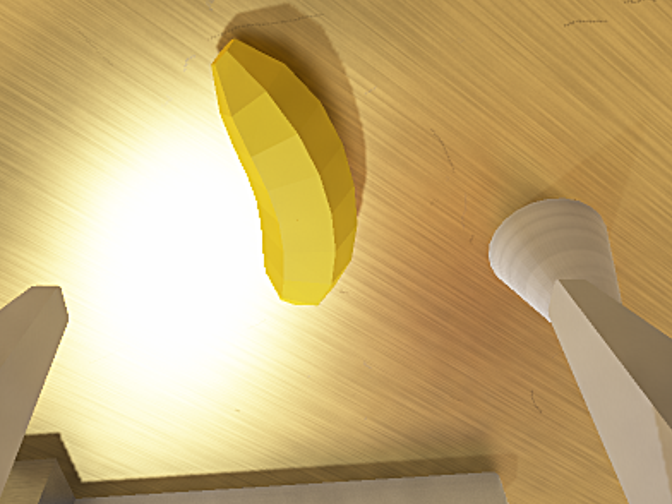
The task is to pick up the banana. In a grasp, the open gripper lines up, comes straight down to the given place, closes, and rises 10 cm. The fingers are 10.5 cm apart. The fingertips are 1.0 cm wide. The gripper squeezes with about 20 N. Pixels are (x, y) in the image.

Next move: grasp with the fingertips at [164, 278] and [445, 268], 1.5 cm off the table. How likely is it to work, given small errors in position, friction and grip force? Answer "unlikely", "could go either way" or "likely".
could go either way
